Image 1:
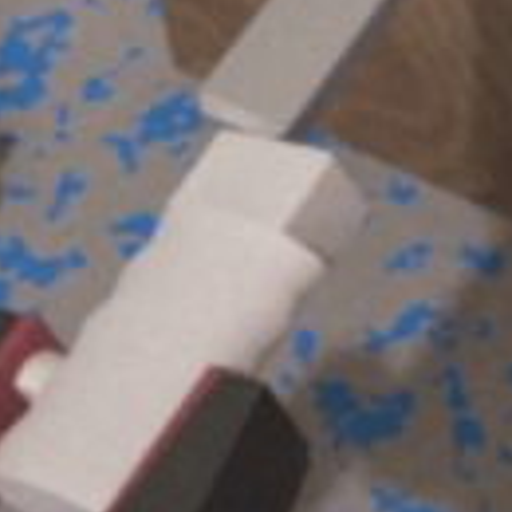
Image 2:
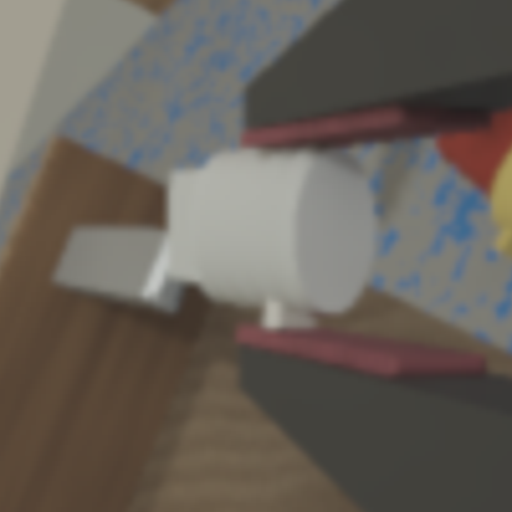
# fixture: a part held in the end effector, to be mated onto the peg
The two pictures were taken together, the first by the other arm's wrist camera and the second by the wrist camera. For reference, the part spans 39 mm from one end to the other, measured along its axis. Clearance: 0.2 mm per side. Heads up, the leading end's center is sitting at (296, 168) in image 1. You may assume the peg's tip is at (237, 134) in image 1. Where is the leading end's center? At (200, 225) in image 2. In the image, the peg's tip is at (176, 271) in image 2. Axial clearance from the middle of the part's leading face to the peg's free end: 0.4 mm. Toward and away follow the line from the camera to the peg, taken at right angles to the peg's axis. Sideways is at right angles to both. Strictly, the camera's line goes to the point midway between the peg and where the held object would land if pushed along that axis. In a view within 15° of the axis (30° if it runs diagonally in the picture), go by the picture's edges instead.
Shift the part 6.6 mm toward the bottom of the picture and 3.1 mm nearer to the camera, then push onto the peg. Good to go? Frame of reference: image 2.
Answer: No. Tilt the part's back end 2° nearer to the camera, pivoting on its leading end. Twist it 22° clockwise, as seen from its back end. Then make that move, and guide it straight on.
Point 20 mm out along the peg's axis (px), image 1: (116, 295)
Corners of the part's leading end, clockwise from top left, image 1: (219, 126), (333, 150), (374, 210), (262, 184)
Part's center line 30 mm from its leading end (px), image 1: (118, 429)
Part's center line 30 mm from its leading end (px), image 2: (299, 229)
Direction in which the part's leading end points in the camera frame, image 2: [-0.37, -0.04, 0.93]
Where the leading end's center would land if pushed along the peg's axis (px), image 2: (199, 225)
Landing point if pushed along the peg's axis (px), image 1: (298, 165)
